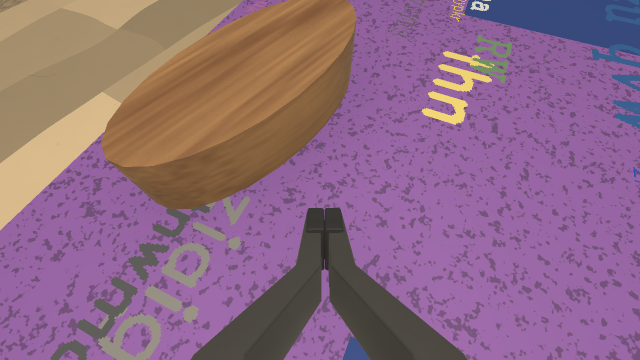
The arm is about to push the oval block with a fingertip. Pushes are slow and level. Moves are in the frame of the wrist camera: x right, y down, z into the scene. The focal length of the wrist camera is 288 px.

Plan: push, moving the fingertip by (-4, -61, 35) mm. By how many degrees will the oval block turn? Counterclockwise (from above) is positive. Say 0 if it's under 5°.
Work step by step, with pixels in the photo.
The push goes from (324, 227) to (316, 95).
In the photo, it goes mostly up.
The center of mass is at (256, 93). Projected to the push's height, it's at (259, 102).
The push's line passes right of the center of mass.
Pushing up, right of the center of mass, turns it counterclockwise.
Answer: 17

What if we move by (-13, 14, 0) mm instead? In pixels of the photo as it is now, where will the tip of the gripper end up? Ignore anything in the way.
(289, 263)

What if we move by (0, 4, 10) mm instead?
(323, 233)

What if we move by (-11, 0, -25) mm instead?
(289, 241)

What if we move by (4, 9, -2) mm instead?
(334, 252)
